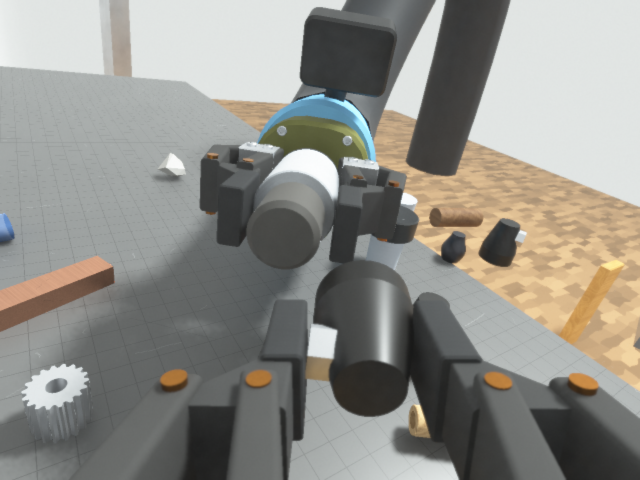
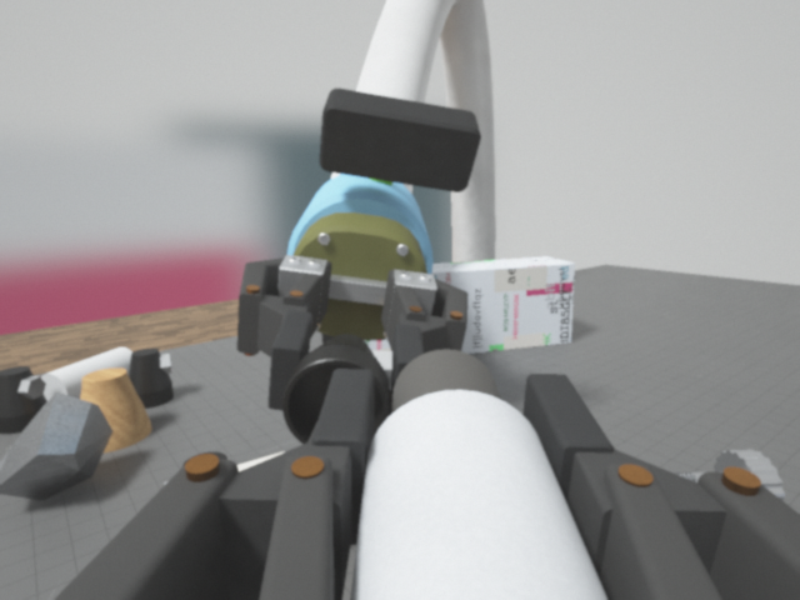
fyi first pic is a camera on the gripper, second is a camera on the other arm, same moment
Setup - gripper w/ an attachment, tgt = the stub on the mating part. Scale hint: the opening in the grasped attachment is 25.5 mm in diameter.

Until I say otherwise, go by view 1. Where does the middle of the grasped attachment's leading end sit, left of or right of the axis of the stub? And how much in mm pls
Right, 28 mm

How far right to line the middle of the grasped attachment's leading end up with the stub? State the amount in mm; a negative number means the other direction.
-28

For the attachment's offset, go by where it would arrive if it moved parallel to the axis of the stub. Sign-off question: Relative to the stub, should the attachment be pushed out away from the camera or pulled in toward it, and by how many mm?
In toward the camera, 12 mm

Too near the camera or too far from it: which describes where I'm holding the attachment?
Too far from it.

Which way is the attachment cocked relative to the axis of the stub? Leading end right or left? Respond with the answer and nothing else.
Left

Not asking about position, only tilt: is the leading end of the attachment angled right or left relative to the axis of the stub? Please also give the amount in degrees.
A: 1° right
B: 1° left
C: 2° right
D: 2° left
D

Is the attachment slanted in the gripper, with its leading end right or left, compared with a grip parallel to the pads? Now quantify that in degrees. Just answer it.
Right, 2°

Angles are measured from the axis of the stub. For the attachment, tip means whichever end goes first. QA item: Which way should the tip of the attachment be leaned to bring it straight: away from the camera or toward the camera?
The tip should be leaned 2° away from the camera.
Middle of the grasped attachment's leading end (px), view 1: (362, 301)
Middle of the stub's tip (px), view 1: (282, 238)
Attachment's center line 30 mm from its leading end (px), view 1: (368, 371)
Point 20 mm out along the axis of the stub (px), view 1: (270, 264)
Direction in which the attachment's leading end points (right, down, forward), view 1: [0.04, -0.41, 0.91]
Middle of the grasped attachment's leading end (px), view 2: (335, 408)
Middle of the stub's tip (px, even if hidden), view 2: (444, 393)
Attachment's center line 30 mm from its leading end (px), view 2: (345, 364)
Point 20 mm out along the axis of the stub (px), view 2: (439, 357)
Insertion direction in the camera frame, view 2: [-0.01, 0.31, -0.95]
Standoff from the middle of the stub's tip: 12 mm
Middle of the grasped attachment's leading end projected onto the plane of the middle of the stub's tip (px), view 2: (329, 433)
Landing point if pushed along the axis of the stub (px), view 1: (361, 283)
